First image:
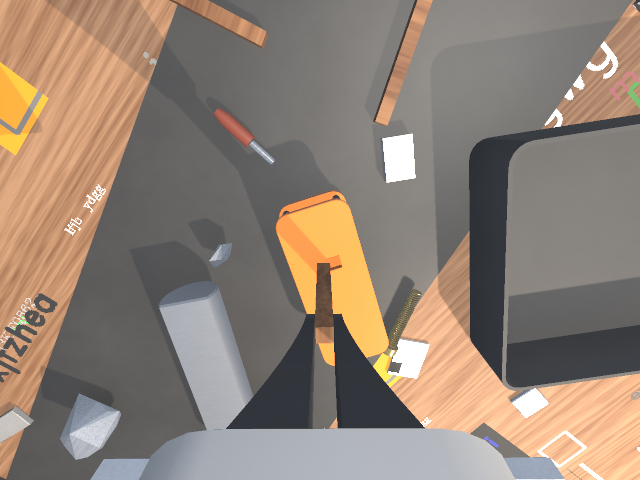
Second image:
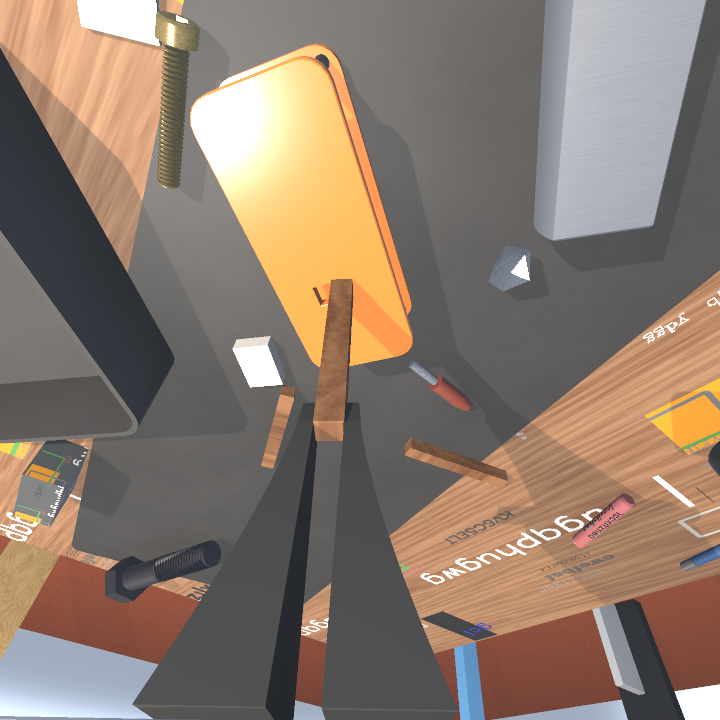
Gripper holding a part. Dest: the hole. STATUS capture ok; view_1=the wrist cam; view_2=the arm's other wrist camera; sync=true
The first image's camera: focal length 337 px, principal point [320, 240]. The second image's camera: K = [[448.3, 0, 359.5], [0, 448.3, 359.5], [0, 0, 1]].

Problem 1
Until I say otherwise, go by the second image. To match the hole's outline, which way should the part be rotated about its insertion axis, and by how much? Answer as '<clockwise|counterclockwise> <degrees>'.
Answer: counterclockwise 17
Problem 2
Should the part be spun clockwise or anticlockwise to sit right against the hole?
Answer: anticlockwise
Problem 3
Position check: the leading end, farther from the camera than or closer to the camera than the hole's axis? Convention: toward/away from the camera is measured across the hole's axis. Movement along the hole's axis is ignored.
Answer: Closer
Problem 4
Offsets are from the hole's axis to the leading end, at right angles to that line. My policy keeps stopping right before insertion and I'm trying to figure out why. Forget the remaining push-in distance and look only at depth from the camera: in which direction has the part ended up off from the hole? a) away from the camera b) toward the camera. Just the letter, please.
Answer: b
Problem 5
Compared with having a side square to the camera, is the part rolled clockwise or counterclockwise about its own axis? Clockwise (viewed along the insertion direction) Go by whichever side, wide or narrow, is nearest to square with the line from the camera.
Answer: Counterclockwise
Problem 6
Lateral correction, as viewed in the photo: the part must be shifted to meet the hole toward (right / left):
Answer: Left
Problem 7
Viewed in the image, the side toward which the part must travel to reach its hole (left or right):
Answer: Left
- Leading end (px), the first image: [323, 268]
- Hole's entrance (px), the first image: [333, 263]
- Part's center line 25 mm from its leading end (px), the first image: [323, 287]
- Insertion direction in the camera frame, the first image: [-0.03, -0.32, 0.95]
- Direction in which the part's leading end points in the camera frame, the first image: [0.01, -0.32, 0.95]
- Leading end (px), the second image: [342, 287]
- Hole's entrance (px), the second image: [326, 294]
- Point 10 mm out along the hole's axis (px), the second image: [323, 310]
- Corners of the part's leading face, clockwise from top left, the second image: [331, 278], [352, 278], [353, 296], [332, 296]
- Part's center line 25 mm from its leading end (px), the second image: [338, 329]
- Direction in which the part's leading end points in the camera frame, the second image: [0.02, -0.66, 0.75]
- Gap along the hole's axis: 0.3 mm
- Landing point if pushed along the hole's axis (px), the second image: [342, 287]
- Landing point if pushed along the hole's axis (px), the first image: [323, 268]
